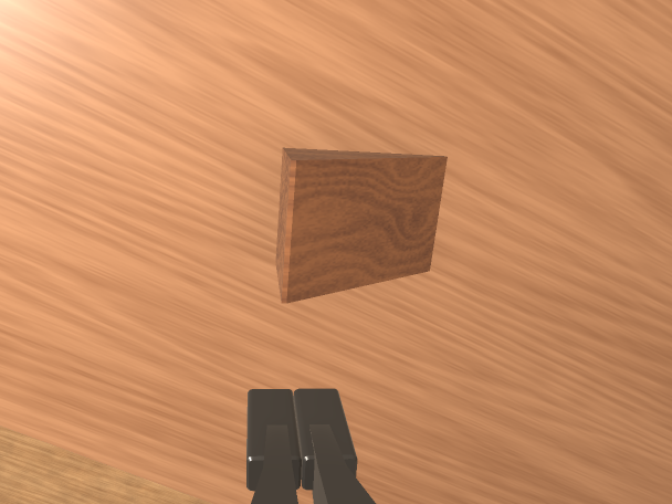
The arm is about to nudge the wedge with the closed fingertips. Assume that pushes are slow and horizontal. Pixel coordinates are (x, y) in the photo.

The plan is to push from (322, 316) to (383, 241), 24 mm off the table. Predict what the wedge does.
It slides, and turns counterclockwise by about 25° (seen from above).
